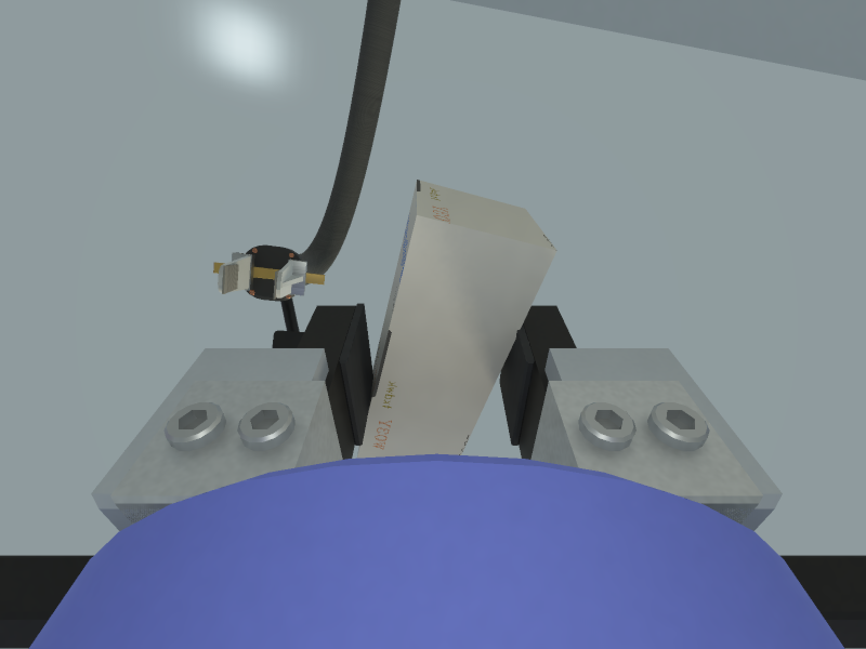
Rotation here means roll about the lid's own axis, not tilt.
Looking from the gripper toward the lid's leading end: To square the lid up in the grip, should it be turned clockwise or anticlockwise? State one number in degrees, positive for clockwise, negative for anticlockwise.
-15
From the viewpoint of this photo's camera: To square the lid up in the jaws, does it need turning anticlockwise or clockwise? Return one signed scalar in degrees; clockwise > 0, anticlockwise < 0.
-15
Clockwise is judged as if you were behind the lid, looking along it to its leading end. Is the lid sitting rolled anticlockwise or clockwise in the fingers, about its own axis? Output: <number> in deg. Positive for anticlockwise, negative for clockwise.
-15
